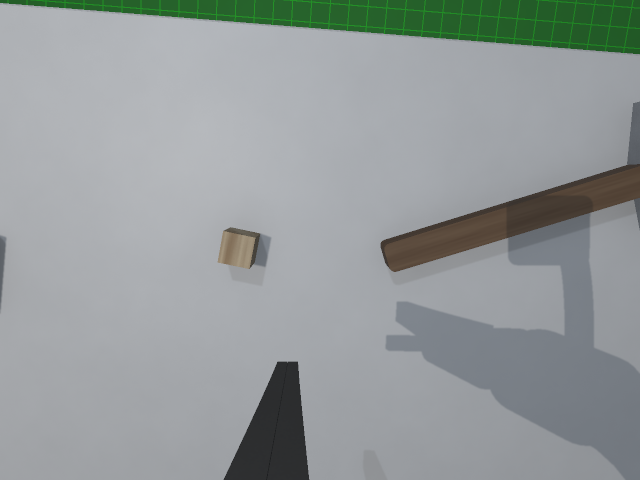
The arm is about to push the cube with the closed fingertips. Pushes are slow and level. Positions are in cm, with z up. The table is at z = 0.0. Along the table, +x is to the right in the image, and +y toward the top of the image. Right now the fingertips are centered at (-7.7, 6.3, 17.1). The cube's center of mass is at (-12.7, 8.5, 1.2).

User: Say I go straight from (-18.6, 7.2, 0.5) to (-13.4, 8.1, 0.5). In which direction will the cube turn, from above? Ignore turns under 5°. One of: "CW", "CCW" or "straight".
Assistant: CCW
